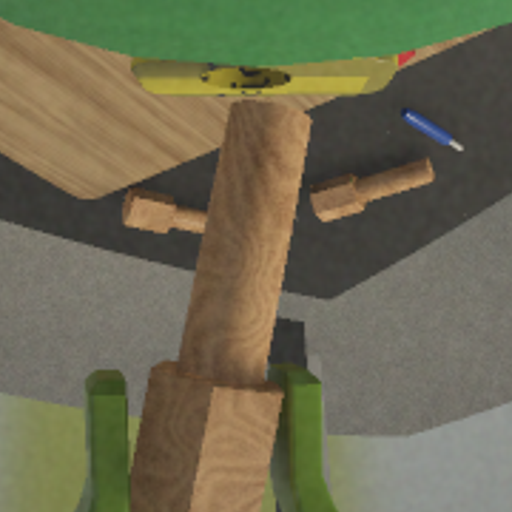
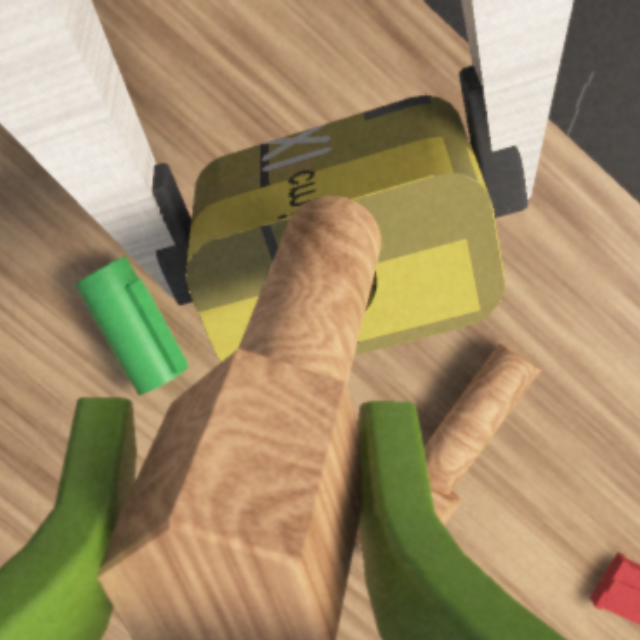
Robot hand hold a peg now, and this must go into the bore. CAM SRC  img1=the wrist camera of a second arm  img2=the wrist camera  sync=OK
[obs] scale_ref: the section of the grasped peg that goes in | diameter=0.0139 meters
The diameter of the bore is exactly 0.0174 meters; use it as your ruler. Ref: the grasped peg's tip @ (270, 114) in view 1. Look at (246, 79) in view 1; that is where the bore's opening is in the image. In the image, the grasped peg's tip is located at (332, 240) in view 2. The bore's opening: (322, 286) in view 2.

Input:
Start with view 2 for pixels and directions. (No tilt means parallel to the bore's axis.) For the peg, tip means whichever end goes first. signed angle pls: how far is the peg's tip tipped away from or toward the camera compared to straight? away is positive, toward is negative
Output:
+3°

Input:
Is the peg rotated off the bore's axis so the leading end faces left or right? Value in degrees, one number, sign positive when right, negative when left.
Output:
12

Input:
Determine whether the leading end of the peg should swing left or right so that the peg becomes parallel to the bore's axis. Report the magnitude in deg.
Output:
Left, 12 degrees

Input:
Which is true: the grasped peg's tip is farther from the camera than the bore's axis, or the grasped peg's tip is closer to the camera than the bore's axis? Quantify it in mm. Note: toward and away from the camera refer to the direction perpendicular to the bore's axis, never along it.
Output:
Closer, 13 mm

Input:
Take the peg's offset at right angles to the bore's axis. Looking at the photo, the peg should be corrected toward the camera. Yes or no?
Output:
No

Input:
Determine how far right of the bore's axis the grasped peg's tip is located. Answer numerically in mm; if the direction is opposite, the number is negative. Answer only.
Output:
2
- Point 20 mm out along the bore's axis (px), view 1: (246, 185)
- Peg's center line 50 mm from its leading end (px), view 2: (259, 467)
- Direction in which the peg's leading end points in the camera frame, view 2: [0.23, -0.66, 0.72]
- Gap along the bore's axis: 9 mm
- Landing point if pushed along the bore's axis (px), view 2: (329, 209)
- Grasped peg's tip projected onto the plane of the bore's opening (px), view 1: (270, 61)
